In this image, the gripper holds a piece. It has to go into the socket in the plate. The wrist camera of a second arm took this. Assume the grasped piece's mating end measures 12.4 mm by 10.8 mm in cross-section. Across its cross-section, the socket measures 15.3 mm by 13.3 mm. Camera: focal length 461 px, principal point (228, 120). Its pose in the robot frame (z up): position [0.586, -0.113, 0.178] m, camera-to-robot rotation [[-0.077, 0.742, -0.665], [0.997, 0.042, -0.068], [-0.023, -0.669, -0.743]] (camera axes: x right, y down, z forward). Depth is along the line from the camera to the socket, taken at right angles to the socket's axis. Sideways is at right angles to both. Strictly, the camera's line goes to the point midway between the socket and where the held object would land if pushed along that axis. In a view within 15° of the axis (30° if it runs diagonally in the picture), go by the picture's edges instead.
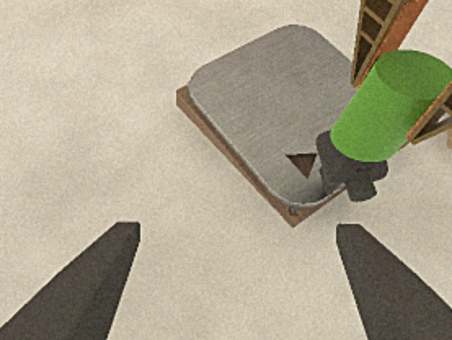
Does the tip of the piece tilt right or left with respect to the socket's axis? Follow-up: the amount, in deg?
Left, 6°

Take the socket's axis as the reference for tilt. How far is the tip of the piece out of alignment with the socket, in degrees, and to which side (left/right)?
6 degrees, left

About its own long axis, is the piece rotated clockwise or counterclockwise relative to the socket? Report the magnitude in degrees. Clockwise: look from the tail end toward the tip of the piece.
Clockwise, 27°

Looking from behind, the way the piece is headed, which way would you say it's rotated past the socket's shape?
Clockwise.

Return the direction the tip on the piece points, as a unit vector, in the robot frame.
[-0.10, -0.22, -0.97]

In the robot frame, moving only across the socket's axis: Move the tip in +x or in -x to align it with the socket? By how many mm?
-x, 11.5 mm

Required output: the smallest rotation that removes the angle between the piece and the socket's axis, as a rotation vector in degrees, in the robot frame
[7, 1, -1]

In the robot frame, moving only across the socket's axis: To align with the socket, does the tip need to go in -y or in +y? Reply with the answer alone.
-y

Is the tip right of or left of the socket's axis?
Right

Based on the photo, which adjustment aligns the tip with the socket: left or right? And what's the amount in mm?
Left, 13.9 mm

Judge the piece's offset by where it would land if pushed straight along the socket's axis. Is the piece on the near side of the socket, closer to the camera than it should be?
Yes

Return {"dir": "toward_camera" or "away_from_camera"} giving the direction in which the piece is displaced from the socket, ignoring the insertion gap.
{"dir": "toward_camera"}

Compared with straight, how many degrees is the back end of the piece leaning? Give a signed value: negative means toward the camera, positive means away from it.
+3°
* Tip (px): (330, 182)
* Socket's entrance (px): (303, 162)
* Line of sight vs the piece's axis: 36°
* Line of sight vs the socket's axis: 33°
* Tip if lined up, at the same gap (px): (305, 156)
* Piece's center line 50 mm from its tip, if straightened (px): (366, 113)
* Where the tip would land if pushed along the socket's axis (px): (327, 187)
